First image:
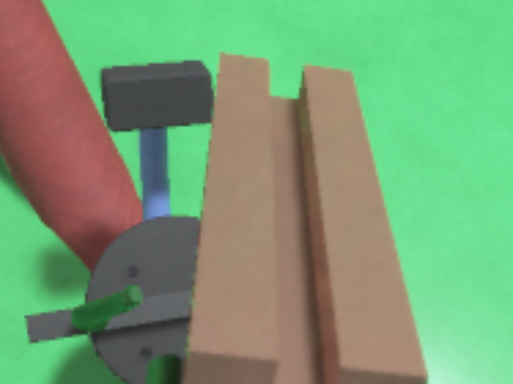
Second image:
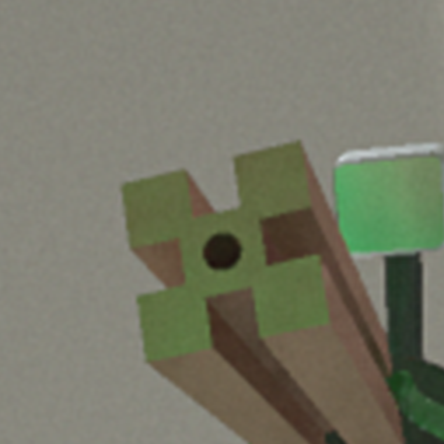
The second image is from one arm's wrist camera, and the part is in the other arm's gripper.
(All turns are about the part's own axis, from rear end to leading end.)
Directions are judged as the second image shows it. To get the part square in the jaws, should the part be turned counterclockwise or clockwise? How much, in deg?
6.9 degrees clockwise
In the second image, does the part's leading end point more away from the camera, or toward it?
toward
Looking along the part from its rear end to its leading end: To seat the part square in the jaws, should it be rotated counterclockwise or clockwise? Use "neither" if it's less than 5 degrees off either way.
counterclockwise
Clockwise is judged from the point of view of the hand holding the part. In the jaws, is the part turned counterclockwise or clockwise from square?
clockwise
